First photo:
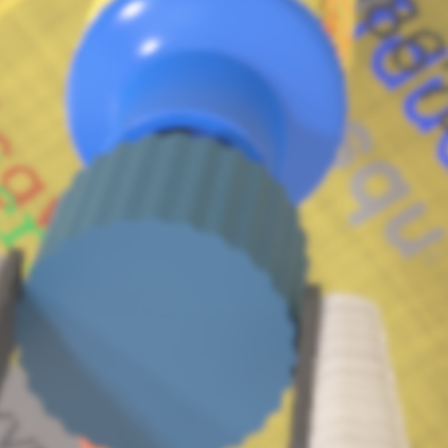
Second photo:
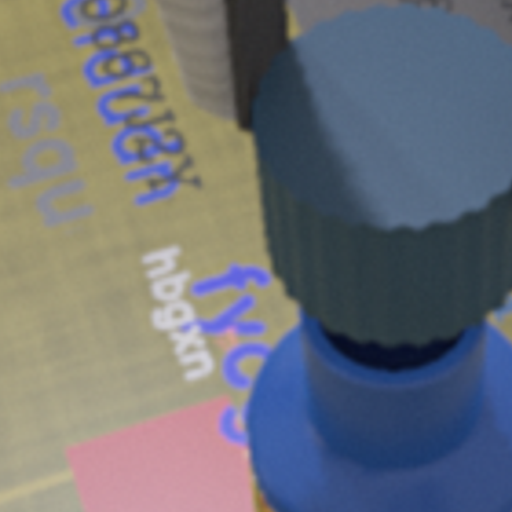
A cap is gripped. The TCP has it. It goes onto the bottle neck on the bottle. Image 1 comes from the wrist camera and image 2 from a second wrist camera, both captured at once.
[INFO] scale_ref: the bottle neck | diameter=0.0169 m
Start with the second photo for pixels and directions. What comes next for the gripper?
Shift the cap 1 mm left. Then slide it straight on.
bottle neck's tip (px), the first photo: (185, 195)
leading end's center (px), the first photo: (178, 253)
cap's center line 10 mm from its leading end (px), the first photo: (163, 310)
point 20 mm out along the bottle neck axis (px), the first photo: (160, 302)
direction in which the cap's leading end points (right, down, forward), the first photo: [0.13, -0.51, 0.85]
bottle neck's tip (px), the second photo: (394, 305)
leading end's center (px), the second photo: (400, 231)
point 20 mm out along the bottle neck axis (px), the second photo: (393, 166)
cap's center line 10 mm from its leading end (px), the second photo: (398, 157)
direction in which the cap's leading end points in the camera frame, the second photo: [0.02, 0.64, 0.77]
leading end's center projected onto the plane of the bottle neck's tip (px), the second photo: (400, 306)
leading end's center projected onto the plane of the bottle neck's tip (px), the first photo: (191, 195)
